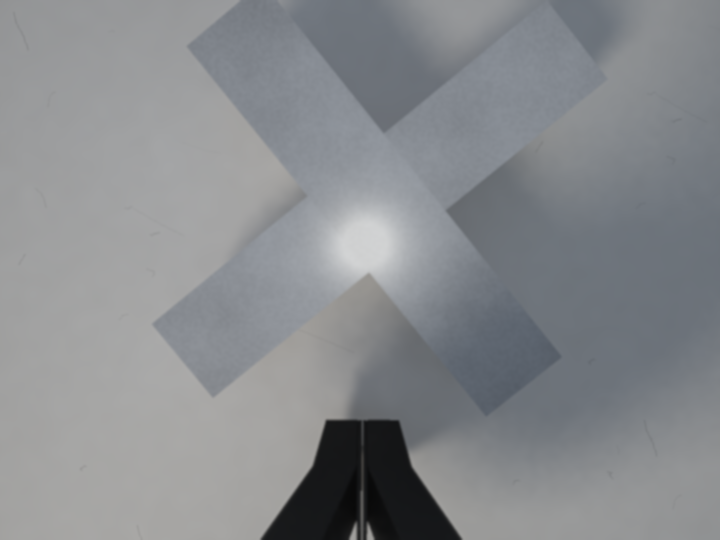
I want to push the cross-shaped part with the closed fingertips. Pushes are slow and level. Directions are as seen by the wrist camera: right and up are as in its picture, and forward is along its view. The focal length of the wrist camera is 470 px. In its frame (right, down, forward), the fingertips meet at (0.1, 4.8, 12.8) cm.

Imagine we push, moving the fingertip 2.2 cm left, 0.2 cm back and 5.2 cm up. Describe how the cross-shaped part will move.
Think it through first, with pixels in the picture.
The push goes from (362, 446) to (281, 253).
In the picture, it goes mostly up.
The center of mass is at (374, 209).
The push's line passes left of the center of mass.
Pushing up, left of the center of mass, turns it clockwise.
Answer: It slides, and turns clockwise by about 25° (seen from above).

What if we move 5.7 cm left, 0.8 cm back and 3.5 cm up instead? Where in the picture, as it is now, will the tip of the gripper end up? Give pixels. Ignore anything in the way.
(140, 321)

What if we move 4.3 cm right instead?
(520, 446)
